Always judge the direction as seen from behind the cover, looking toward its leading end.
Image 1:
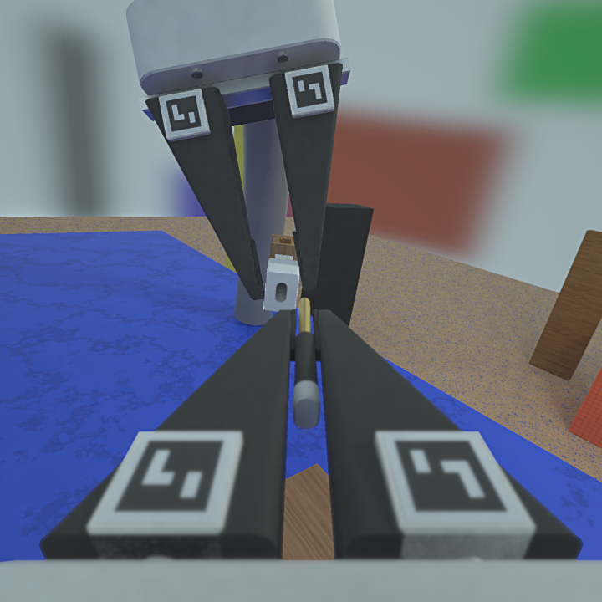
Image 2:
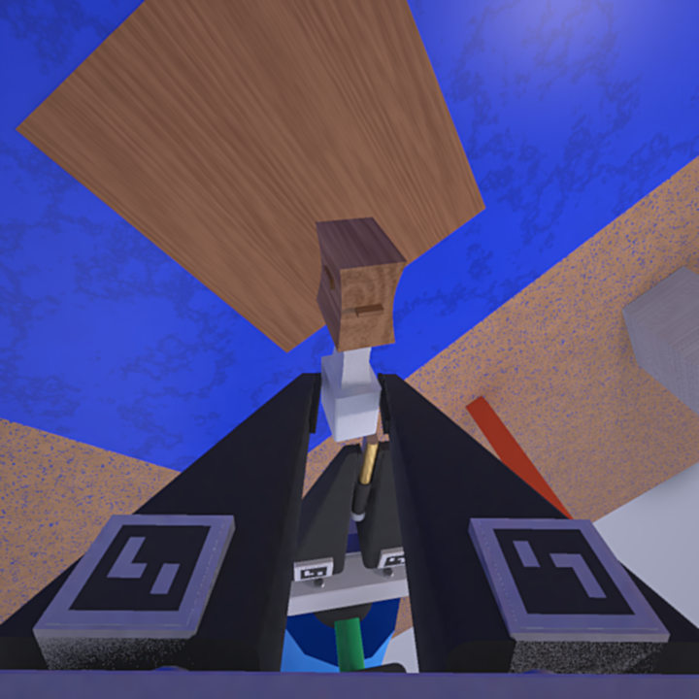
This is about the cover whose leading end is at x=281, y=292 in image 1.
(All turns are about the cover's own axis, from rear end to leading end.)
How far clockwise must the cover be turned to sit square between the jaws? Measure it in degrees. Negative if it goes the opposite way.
17
